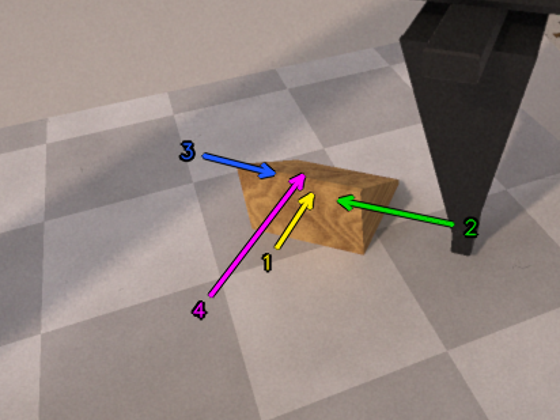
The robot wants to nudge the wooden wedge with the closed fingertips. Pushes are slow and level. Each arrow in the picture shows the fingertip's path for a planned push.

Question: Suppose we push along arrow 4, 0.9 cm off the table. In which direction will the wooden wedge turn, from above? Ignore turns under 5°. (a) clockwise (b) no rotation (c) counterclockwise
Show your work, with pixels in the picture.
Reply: The push goes from (211, 295) to (302, 176).
In the picture, it goes mostly up.
The center of mass is at (319, 195).
The push's line passes left of the center of mass.
Pushing up, left of the center of mass, turns it clockwise.
Answer: a
